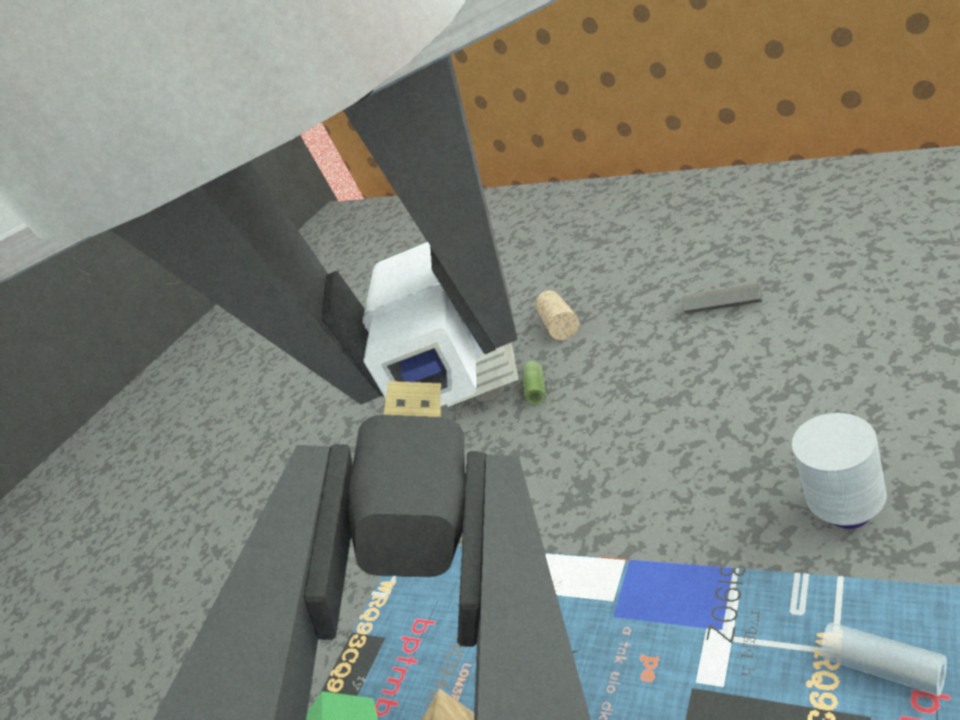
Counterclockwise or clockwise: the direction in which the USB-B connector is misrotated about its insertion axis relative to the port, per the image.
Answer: clockwise
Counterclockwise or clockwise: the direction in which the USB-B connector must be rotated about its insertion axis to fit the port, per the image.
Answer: counterclockwise
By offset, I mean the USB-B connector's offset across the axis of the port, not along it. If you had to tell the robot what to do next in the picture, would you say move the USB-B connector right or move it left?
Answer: I'd say move it right.
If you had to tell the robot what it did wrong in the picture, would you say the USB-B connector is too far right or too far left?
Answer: I'd say it's too far left.
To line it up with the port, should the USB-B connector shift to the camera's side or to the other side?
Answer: the other side
